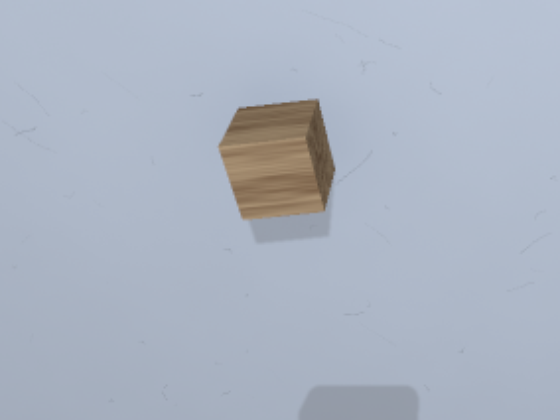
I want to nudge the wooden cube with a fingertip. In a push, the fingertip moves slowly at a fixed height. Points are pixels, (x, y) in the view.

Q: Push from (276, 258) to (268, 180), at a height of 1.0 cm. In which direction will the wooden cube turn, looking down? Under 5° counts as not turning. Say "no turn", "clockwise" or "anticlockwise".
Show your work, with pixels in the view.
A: In the view, it goes mostly up.
The center of mass is at (280, 158).
The push's line passes left of the center of mass.
Pushing up, left of the center of mass, turns it clockwise.
Answer: clockwise
